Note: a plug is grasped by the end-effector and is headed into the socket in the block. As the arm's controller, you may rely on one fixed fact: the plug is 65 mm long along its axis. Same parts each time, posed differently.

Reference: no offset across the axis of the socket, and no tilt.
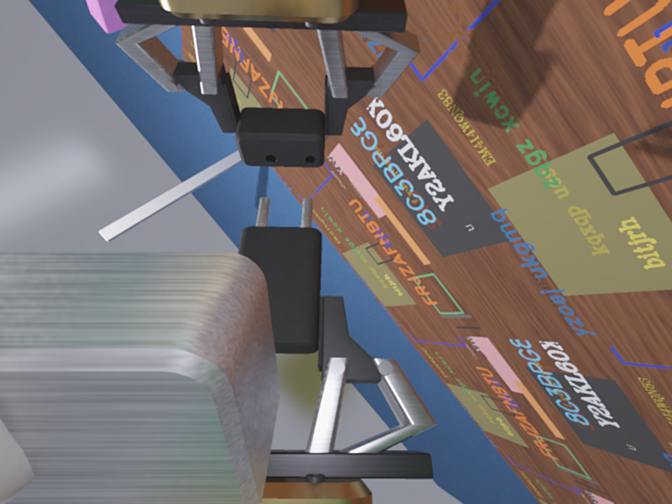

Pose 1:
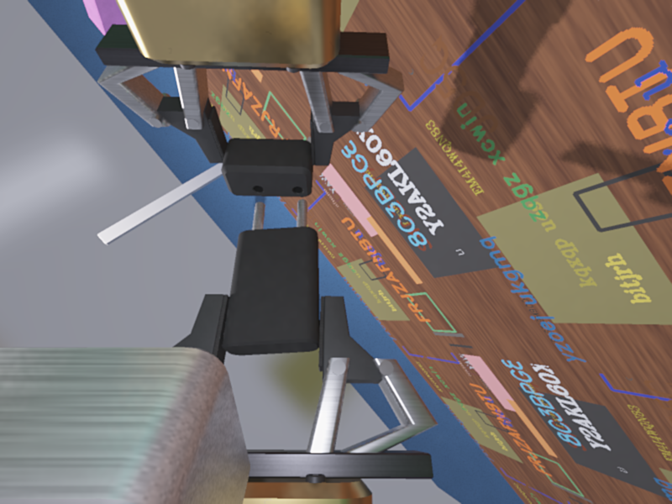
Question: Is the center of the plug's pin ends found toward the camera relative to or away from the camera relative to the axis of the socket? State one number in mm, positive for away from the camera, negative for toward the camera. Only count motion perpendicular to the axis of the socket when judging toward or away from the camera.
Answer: -5.3
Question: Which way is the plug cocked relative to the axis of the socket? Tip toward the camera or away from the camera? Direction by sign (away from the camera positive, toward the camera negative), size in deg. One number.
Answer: +3
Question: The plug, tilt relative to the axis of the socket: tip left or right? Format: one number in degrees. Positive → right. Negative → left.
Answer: -2
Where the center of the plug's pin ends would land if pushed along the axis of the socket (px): [283, 183]
